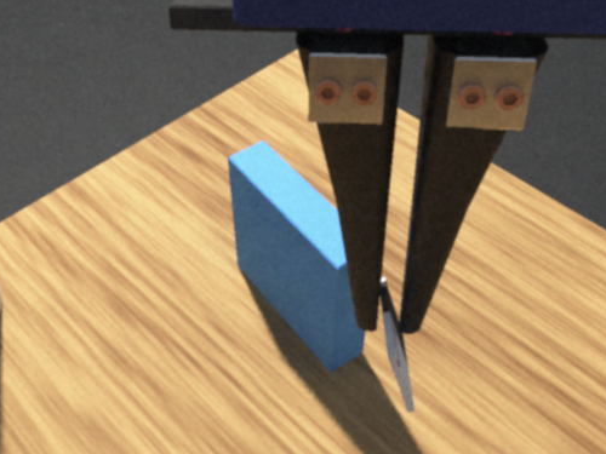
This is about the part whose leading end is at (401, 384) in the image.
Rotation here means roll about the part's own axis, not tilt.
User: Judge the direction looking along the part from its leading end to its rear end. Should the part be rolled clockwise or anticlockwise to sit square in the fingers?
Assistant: clockwise
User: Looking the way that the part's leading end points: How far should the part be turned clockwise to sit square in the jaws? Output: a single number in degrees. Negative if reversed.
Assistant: -18
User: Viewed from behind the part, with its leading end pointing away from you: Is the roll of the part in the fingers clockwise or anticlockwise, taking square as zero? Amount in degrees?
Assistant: clockwise, 18°
